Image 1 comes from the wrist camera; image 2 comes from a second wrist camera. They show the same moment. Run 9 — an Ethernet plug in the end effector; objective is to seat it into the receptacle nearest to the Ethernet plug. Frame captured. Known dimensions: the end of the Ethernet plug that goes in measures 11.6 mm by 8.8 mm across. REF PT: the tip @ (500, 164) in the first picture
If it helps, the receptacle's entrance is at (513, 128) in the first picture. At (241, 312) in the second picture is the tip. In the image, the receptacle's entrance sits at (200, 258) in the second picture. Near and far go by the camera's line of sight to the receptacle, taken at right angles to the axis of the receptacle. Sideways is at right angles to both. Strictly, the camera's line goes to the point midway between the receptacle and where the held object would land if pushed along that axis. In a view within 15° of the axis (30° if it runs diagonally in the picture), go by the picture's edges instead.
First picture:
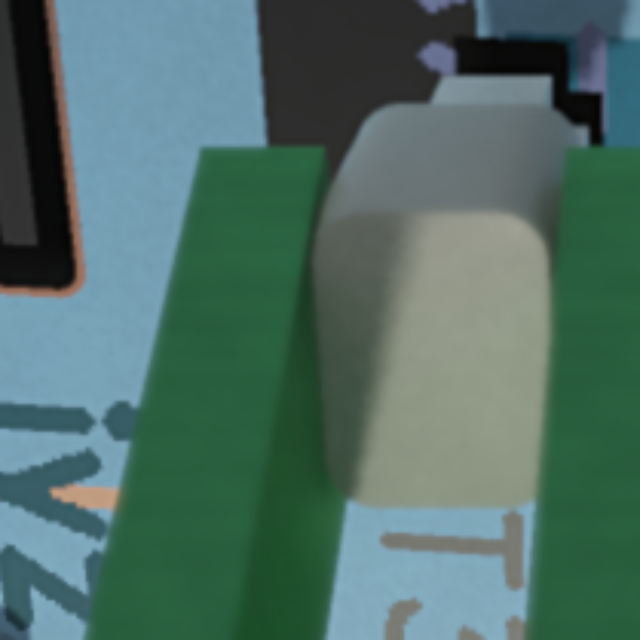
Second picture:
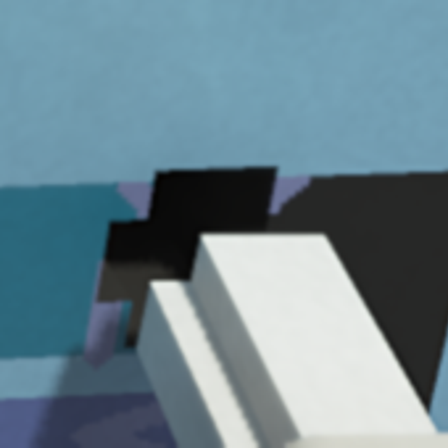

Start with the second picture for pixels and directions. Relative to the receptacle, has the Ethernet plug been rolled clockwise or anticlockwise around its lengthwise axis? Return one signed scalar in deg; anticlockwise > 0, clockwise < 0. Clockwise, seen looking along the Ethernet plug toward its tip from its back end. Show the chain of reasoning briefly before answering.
Across its tip, its midline runs from (162, 312) to (321, 312)
Matched to the receptacle, that would run from (162, 311) to (321, 314)
So it's rolled about 2° anticlockwise
Answer: 2
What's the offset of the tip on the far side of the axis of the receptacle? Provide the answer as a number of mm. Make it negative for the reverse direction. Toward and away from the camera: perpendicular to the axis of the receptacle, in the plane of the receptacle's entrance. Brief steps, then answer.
The second picture: tip at (241, 312), receptacle at (200, 258)
The first picture: tip at (500, 164), receptacle at (513, 128)
Let g be the gap along the axis, d the offset away from the second picture's camera, and s the offset to the right in the second picture
s ≈ 0.1 mm
In the second picture it looks 3.3 mm out along the axis: 0.72 g + 0.7 d = 3.3
In the first picture it looks 0.2 mm across the axis (right is positive): -0.87 d - 0.49 s = 0.2
Solving: g = 4.9 mm, d = -0.3 mm
Answer: -0.3
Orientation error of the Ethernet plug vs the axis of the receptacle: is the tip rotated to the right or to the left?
right
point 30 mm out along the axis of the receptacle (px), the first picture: (413, 348)
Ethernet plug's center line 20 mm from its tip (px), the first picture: (464, 276)
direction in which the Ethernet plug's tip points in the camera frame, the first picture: [0.00, -0.35, 0.94]
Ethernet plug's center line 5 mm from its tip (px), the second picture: (278, 385)
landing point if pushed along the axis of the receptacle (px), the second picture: (199, 253)
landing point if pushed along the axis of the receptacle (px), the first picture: (514, 133)
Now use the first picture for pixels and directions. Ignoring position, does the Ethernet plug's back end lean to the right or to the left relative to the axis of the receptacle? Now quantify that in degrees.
2° right
